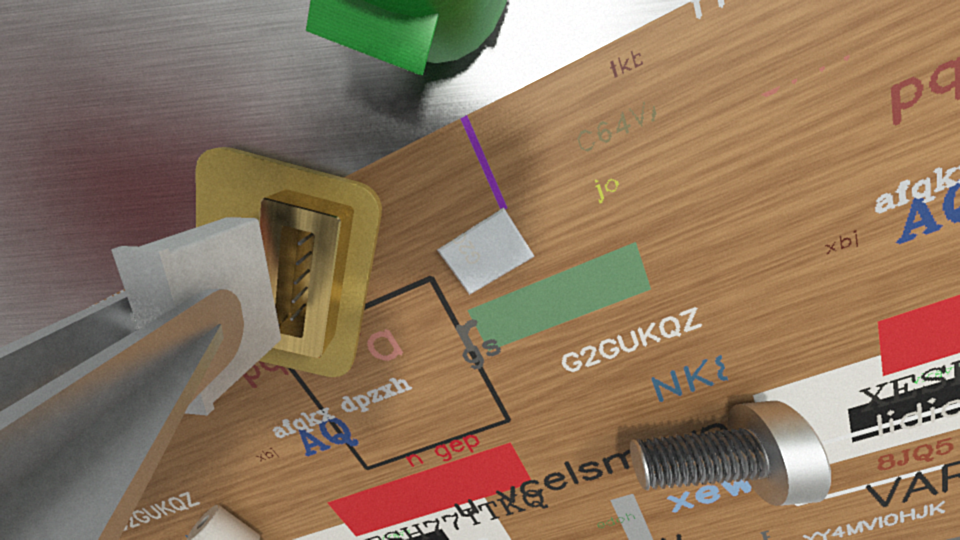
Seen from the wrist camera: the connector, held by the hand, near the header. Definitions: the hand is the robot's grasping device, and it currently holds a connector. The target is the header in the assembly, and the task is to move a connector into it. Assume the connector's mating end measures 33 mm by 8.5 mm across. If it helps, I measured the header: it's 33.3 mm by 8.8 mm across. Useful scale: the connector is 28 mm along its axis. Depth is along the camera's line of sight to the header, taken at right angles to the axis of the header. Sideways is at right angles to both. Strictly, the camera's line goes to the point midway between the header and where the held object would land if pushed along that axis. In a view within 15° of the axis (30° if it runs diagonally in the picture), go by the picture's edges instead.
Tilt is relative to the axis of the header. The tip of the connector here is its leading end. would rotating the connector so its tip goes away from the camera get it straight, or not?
yes
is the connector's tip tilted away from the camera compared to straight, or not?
no
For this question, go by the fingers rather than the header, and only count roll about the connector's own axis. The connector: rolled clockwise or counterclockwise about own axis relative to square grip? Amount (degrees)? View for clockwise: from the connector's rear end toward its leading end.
counterclockwise, 2.1°
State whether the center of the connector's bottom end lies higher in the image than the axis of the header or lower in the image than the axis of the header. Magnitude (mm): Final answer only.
higher, 6.7 mm
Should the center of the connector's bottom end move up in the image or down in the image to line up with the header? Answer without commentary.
down
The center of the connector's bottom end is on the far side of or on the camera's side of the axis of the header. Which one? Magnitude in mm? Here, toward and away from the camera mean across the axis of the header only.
far side, 0.5 mm
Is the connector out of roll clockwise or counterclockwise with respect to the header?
counterclockwise
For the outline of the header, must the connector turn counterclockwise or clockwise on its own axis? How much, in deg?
clockwise, 14.5°
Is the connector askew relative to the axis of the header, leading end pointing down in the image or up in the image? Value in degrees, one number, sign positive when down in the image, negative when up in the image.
4.3
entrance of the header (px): (292, 285)
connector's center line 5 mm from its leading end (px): (242, 290)
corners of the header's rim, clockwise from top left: (281, 224), (315, 233), (302, 338), (272, 331)
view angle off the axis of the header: 34.5°
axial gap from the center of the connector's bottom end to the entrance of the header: 9.3 mm
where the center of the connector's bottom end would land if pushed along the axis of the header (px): (273, 268)
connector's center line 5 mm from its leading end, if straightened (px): (244, 290)
